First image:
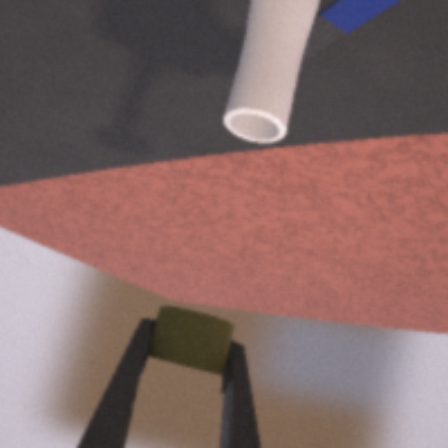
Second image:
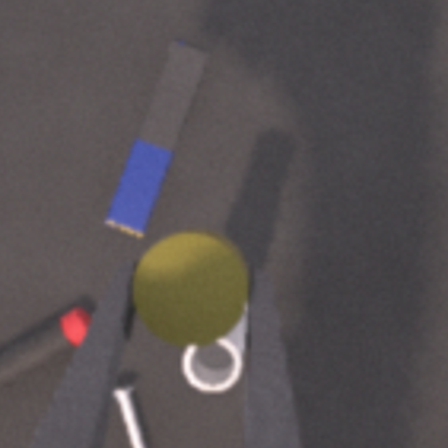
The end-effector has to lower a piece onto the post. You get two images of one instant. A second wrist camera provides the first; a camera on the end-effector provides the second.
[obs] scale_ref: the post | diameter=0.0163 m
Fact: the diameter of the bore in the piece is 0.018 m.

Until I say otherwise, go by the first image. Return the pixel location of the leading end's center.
[197, 315]
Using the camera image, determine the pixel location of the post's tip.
[254, 127]
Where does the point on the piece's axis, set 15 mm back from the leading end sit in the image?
[184, 365]
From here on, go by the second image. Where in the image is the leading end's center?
[197, 280]
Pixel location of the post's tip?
[212, 364]
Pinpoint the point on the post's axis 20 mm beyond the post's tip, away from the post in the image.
[207, 383]
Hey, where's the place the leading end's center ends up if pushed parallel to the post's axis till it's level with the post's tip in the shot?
[211, 257]
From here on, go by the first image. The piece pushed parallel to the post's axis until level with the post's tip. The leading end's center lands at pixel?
[234, 170]
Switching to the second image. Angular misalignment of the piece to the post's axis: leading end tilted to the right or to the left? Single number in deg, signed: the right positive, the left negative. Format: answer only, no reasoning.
0
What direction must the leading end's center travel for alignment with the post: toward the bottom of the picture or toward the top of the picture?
Down
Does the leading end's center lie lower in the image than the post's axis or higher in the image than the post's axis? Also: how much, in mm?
Higher, 30.8 mm
